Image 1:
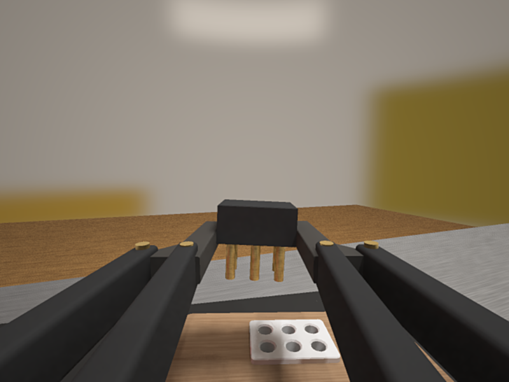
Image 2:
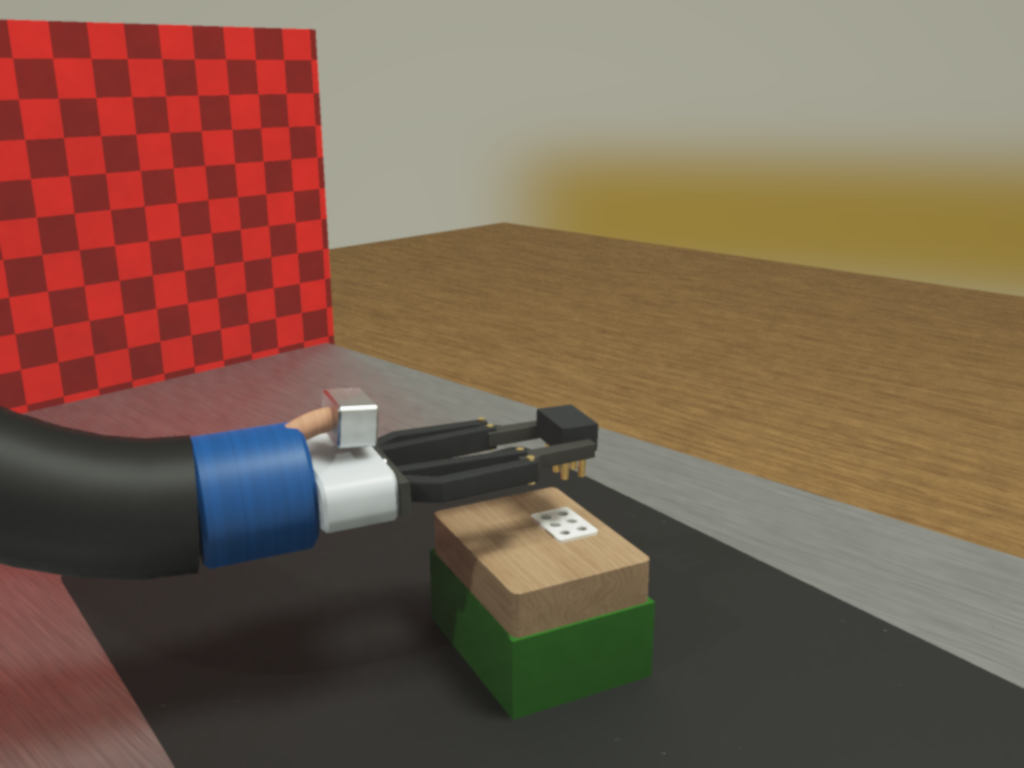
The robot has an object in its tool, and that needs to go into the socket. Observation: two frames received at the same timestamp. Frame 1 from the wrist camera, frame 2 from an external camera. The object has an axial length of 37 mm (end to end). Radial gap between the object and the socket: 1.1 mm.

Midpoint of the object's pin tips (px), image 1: [254, 273]
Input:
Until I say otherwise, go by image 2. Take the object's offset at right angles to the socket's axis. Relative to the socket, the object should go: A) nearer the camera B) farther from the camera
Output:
A
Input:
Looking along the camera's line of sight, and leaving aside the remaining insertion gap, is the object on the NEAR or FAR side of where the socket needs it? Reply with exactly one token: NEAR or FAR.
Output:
FAR
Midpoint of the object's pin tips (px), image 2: [564, 469]
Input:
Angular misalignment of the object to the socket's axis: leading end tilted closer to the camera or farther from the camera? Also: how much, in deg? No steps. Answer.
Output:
Farther, 1.1°
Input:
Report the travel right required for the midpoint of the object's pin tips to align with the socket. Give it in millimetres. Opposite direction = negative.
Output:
0
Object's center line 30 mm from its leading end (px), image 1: [257, 216]
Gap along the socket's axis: 27 mm
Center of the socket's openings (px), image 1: [290, 336]
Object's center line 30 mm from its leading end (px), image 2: [566, 426]
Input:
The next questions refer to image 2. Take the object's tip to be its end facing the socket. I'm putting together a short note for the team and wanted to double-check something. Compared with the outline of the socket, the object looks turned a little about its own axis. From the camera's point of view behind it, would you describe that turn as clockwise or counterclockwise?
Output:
Clockwise
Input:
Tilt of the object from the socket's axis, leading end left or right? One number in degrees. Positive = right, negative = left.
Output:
-1.6
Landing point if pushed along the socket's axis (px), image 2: [564, 508]
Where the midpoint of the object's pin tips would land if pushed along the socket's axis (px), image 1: [253, 323]
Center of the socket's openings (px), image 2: [563, 522]
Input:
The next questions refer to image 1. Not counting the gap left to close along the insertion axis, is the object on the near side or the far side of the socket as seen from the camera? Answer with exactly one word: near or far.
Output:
far
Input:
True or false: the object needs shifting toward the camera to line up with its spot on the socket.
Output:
True
